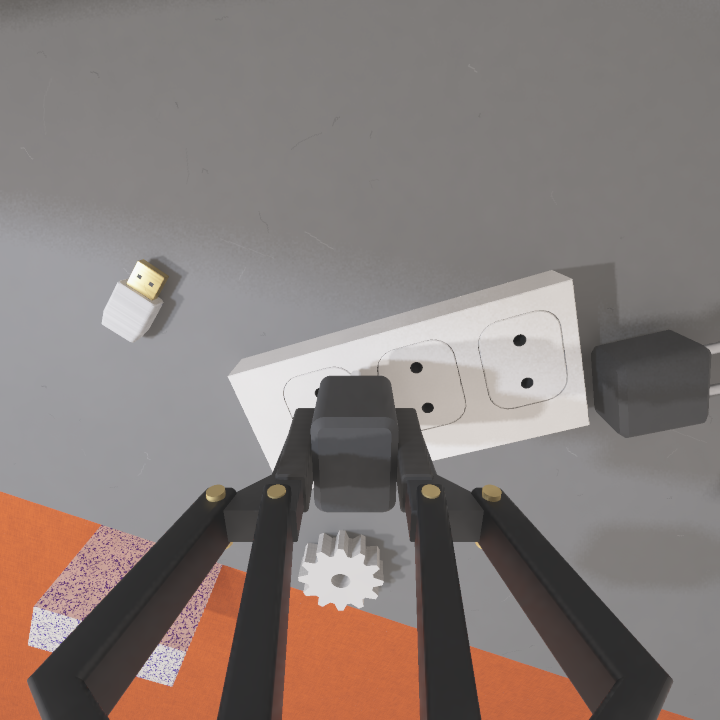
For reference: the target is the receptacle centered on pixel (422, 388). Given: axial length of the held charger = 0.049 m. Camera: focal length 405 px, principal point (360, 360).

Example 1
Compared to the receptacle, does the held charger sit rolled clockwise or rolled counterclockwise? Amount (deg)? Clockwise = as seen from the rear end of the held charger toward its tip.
Clockwise, 17 deg
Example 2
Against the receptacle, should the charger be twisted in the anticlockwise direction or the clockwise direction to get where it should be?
anticlockwise
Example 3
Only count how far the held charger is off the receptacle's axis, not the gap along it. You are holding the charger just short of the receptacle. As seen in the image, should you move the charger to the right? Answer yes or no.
Yes
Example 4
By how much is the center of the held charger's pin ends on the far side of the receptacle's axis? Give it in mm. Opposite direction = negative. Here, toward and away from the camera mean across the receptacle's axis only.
+0.7
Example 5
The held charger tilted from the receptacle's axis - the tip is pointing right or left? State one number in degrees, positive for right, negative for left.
-2
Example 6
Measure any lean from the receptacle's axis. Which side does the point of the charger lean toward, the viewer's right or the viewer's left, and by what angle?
The viewer's left, 2°
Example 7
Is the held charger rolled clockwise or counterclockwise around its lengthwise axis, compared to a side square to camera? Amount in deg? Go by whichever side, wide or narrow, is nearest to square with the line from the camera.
Counterclockwise, 1 deg
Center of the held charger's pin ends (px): (356, 395)
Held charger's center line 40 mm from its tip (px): (355, 453)
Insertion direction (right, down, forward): [0.04, -0.38, 0.92]
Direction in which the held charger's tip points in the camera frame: [0.00, -0.37, 0.93]
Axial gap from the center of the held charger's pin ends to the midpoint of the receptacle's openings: 2.3 mm
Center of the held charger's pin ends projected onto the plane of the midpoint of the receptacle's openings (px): (356, 393)
